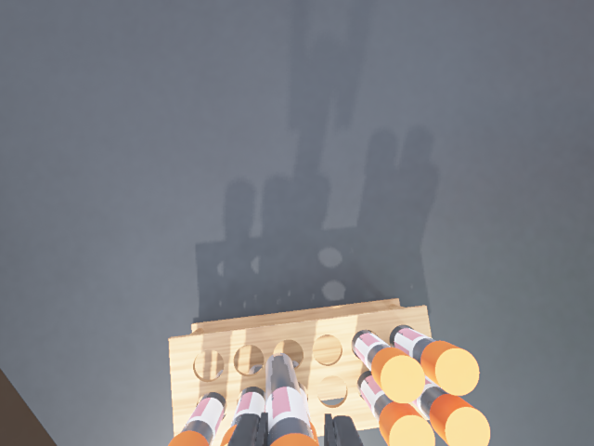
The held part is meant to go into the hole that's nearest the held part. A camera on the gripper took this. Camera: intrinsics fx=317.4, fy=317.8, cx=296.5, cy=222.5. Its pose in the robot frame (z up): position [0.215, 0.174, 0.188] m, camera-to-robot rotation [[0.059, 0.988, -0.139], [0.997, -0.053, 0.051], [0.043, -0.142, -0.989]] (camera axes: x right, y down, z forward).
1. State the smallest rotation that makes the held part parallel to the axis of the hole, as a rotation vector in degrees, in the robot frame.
[3, -1, 0]
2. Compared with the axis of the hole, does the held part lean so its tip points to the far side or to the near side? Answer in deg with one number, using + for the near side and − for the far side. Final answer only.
1
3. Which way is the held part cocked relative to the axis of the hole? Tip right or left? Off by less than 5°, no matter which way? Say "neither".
neither
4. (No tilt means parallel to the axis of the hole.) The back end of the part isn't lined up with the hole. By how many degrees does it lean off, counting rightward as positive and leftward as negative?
+3°
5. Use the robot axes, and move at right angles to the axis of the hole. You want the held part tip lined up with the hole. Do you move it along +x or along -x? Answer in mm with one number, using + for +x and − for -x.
-4.7
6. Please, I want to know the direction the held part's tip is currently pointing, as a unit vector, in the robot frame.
[-0.02, -0.06, -1.00]
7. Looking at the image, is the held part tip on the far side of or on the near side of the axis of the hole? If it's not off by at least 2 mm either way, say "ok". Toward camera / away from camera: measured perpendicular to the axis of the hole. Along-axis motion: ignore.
far side
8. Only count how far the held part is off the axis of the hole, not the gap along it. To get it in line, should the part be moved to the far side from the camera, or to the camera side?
To the camera side, 4.9 mm.
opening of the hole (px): (288, 355)
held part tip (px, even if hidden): (279, 366)
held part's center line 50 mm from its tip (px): (284, 406)
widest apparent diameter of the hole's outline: 32 px
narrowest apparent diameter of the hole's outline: 30 px
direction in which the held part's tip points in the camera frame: [-0.10, 0.13, 0.99]
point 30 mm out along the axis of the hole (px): (289, 372)
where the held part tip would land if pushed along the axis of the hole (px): (279, 364)
